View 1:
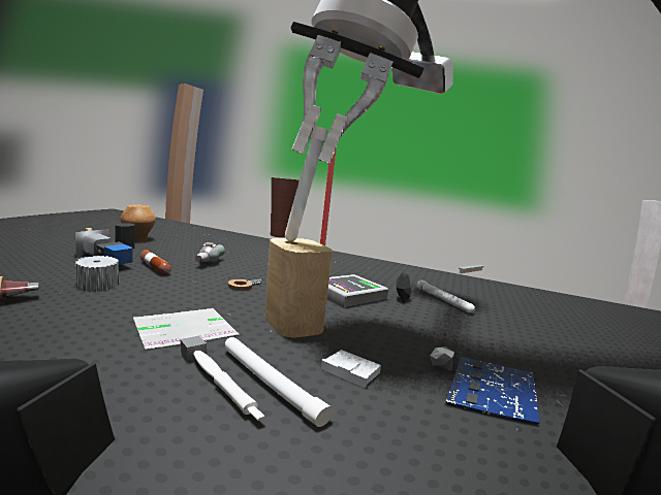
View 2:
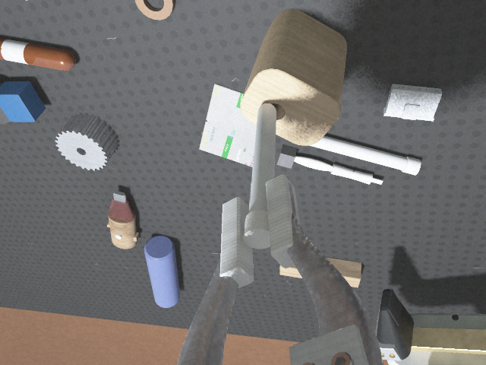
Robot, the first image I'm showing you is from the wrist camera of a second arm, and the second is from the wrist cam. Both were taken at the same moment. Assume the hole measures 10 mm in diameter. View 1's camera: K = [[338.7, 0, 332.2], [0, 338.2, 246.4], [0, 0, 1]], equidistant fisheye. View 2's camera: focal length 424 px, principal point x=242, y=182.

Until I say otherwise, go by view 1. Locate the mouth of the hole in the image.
x=291, y=242
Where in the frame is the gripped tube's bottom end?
x=289, y=241
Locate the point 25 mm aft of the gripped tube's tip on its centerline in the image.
x=298, y=206
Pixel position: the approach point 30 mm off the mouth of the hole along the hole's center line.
x=295, y=199
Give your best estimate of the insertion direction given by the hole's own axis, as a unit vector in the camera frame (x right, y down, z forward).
[-0.11, 0.98, 0.18]
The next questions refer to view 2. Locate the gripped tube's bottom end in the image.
x=267, y=107
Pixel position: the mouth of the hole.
x=274, y=111
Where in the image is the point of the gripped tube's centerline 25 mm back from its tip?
x=265, y=139
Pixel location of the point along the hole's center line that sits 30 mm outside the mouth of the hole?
x=263, y=154
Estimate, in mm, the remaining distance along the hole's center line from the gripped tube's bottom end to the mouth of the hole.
0.3 mm
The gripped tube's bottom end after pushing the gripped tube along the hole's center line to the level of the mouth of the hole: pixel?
x=267, y=107
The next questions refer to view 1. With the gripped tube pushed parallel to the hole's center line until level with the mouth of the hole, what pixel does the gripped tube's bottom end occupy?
x=289, y=241
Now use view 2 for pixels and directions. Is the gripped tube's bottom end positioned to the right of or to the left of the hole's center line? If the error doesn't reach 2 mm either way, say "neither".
Left
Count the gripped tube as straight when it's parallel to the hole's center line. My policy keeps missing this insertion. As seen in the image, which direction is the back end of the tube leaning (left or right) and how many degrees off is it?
Right, 7 degrees
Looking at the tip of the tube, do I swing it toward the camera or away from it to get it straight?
Toward
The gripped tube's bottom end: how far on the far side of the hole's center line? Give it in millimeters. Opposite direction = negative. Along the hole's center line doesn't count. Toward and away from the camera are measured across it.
-1.5
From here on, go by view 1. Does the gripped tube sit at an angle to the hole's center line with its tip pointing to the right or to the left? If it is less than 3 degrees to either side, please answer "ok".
Left
